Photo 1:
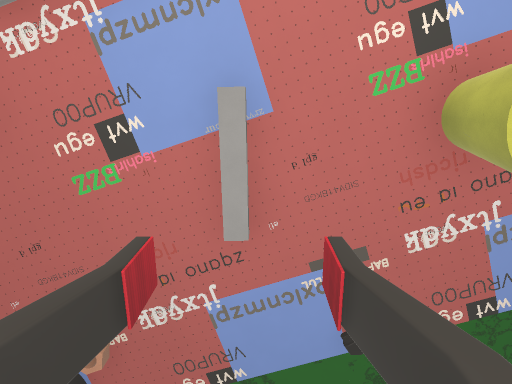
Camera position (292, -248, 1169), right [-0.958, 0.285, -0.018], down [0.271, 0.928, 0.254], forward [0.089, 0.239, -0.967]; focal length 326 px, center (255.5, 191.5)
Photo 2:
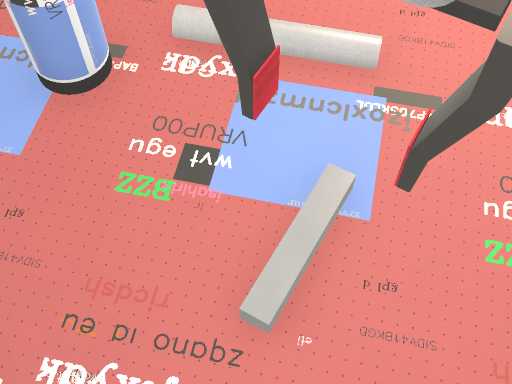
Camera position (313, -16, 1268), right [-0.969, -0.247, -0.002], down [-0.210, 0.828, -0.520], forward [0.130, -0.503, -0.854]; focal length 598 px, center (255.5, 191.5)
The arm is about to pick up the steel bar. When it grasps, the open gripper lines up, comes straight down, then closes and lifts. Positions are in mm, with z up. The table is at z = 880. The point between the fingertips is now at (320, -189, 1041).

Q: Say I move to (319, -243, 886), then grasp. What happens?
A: It's held firmly, and lifts cleanly.

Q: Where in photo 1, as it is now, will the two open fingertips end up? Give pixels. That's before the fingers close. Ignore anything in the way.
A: (191, 122) and (276, 121)
